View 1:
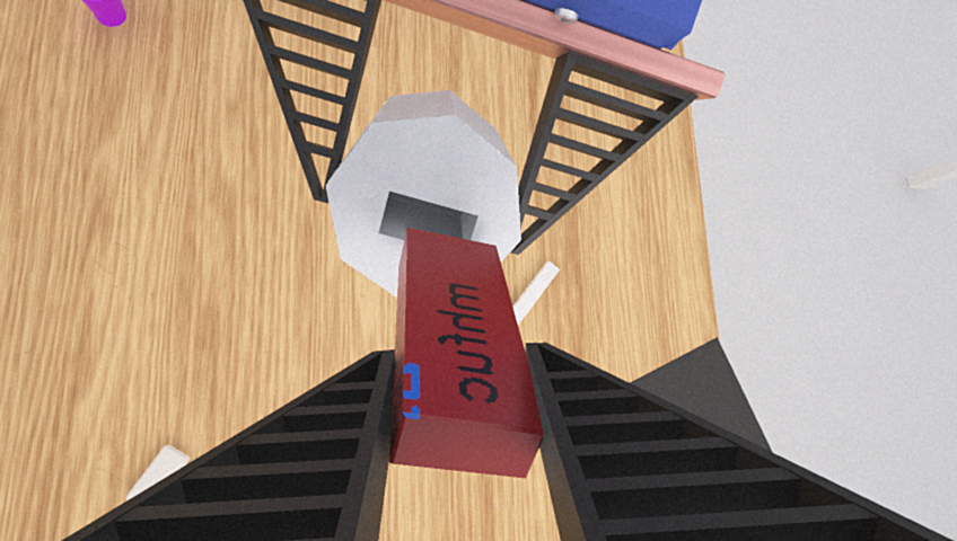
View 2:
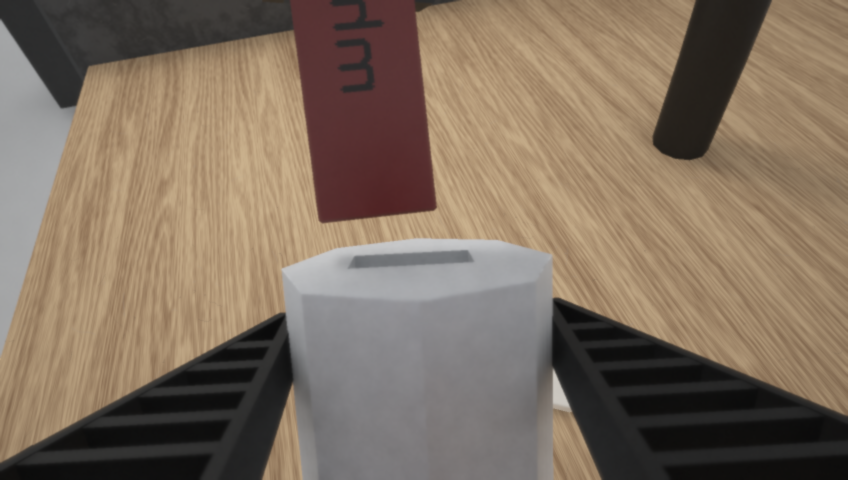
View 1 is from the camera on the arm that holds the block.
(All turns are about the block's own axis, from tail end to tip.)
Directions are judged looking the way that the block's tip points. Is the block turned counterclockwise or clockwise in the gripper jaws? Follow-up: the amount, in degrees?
clockwise, 16 degrees
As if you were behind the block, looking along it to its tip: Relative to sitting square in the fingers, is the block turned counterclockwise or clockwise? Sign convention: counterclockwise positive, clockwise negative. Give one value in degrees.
-16
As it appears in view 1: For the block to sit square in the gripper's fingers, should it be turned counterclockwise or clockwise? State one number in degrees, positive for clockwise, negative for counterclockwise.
-16
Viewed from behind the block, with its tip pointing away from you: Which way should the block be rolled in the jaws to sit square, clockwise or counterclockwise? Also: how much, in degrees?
counterclockwise, 16 degrees
